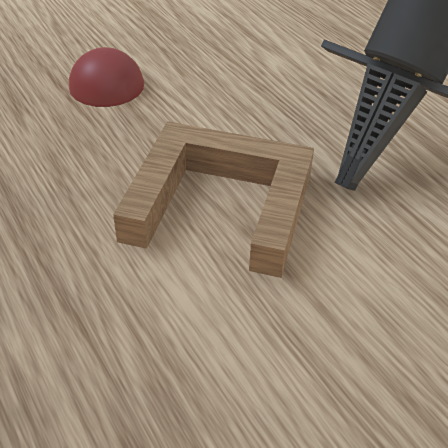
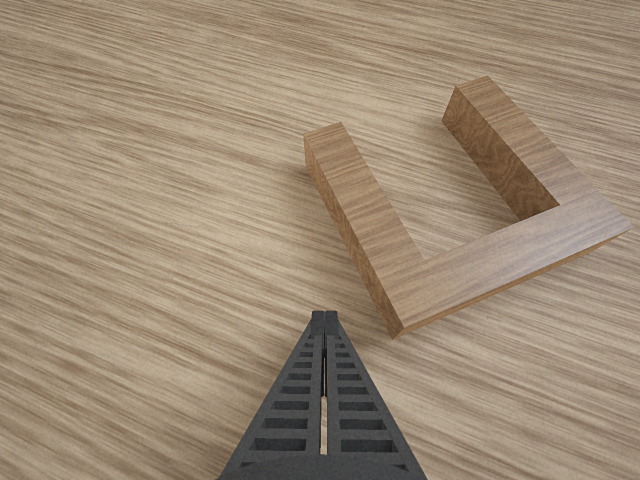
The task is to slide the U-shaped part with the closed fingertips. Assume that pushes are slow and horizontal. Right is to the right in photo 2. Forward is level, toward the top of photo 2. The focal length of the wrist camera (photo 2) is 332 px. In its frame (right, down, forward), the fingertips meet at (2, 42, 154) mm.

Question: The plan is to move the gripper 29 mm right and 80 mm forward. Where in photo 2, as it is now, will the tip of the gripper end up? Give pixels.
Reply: (374, 189)

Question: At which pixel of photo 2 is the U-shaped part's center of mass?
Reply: (457, 208)

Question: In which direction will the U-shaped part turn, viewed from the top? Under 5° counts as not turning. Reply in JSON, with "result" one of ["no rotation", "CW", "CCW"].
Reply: {"result": "CW"}

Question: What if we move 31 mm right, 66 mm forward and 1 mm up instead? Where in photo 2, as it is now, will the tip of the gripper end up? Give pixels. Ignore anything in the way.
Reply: (380, 208)

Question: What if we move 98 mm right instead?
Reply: (536, 330)
